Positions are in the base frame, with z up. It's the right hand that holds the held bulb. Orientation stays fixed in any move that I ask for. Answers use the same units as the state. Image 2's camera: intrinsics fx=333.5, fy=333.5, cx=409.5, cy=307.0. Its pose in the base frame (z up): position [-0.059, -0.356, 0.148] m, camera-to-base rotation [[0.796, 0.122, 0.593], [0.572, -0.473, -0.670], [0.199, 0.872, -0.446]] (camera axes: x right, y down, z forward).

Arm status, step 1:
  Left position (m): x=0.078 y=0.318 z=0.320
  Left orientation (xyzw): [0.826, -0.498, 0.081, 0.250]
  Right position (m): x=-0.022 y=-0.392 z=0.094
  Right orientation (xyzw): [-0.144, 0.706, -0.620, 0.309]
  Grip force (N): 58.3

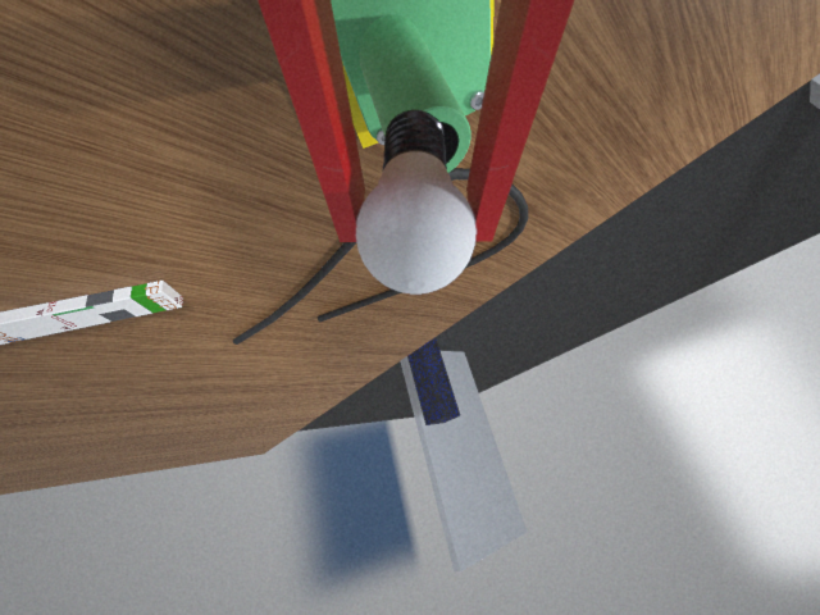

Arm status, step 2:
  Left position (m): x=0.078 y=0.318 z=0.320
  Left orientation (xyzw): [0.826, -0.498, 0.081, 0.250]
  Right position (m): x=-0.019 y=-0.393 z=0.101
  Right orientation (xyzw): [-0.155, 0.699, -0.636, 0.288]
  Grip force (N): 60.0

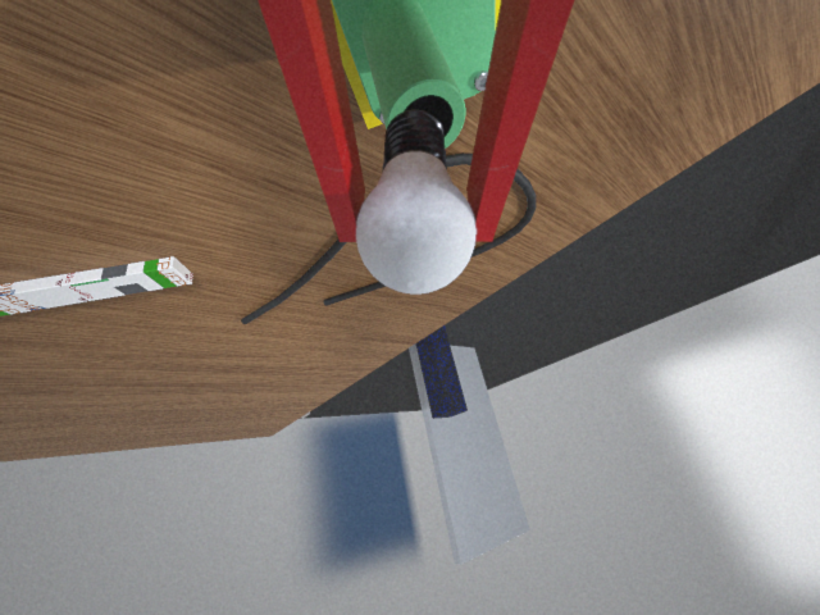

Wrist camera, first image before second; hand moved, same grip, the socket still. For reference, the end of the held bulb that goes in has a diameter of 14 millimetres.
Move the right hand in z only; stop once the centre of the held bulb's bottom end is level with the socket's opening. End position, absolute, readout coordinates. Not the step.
x=-0.019 y=-0.393 z=0.088
